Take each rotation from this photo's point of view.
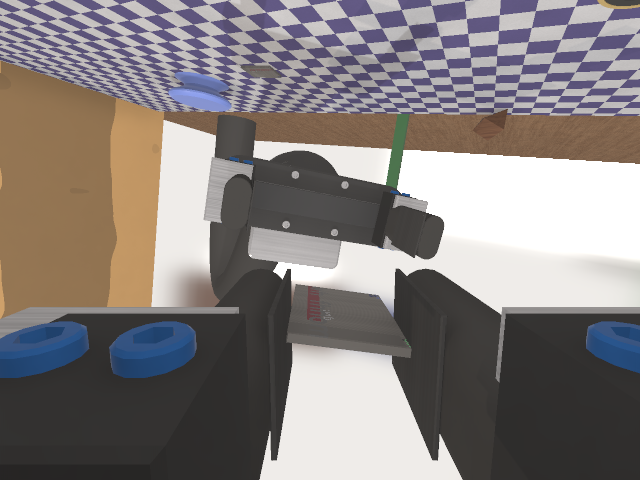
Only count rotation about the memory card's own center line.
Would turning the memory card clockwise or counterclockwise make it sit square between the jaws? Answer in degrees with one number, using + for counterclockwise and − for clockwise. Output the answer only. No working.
8

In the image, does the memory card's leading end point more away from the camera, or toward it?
Away
